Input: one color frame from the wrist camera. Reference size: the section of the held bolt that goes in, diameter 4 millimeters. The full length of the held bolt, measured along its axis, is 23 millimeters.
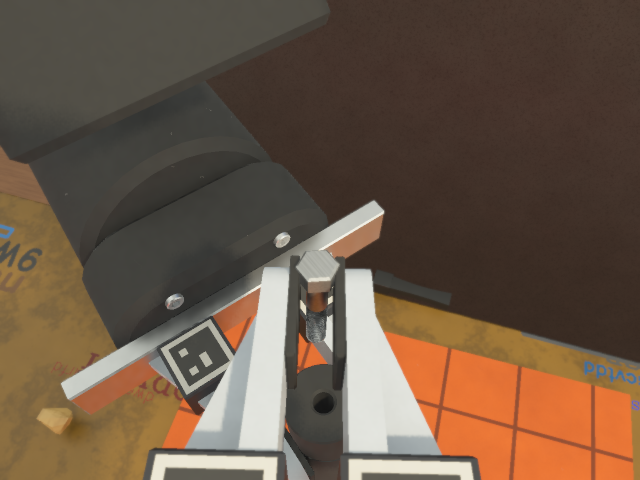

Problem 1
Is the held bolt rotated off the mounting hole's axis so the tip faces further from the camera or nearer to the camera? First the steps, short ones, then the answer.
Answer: Tip at (316, 334)
20 mm back along its center line: (317, 274)
If it were straight, that would be at (309, 279)
The difference has a component of 4.0 px further from the camera
At about 5.07 px/mm, that's 4.0 / 5.07 = 0.8 mm
Its rear end leans asin(0.8 / 20) = 2° that way, so its tip points nearer to the camera
Answer: Nearer

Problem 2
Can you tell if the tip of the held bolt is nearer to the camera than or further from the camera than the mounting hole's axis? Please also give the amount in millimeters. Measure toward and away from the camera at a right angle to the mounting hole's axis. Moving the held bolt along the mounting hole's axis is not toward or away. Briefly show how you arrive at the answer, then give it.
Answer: Tip at (316, 334), mounting hole at (323, 401)
Gap along the axis ≈ 29.4 mm
Pushed straight in, it lands at (322, 390)
Its miss has a component of 11.5 px further from the camera
Scale that way ≈ 4.09 px/mm
Offset = 11.5 / 4.09 = 2.8 mm
Answer: Further, 2.8 mm
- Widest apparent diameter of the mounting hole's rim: 22 px
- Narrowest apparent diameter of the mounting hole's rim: 21 px
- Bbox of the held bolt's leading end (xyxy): [305, 325, 326, 343]
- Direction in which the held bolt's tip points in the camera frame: [-0.01, 0.63, 0.77]
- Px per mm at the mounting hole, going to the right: 4.2
